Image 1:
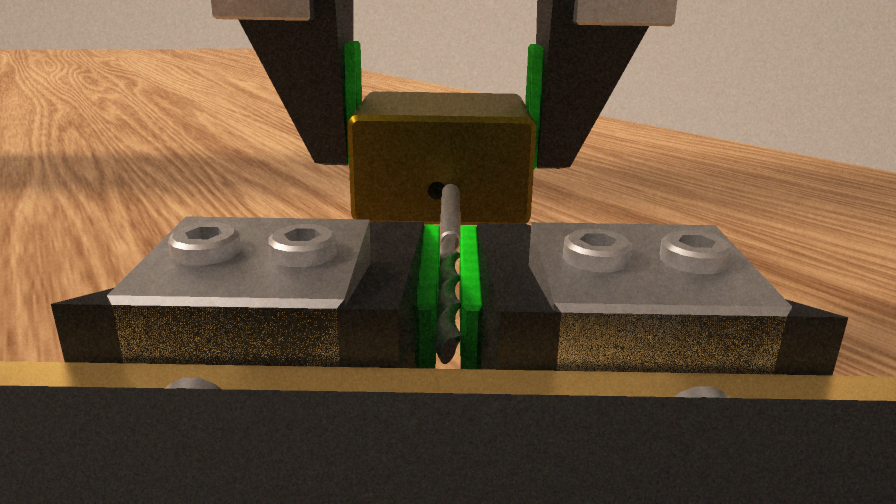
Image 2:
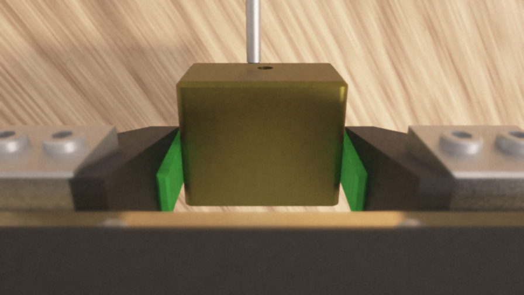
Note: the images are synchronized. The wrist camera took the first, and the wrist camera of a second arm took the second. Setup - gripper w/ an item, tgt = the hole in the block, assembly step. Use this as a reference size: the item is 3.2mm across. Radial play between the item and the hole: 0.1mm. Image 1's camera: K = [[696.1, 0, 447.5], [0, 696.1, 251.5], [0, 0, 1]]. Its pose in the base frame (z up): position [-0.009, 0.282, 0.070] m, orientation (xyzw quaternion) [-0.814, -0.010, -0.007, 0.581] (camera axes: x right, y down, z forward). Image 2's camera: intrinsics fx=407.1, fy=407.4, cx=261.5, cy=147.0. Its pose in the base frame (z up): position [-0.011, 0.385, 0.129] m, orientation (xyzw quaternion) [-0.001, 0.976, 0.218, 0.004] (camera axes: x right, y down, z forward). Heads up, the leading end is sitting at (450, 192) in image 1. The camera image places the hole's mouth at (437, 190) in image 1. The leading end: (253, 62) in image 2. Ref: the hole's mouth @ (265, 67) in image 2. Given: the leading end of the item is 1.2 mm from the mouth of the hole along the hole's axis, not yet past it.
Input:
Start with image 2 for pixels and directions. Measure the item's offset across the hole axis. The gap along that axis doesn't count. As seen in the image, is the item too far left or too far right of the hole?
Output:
Too far left
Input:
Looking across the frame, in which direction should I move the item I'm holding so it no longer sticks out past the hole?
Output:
To the right.
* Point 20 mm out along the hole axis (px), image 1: (434, 227)
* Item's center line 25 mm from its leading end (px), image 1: (450, 237)
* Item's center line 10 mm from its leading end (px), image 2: (253, 15)
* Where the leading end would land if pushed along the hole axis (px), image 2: (253, 68)
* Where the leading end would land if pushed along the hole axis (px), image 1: (450, 190)
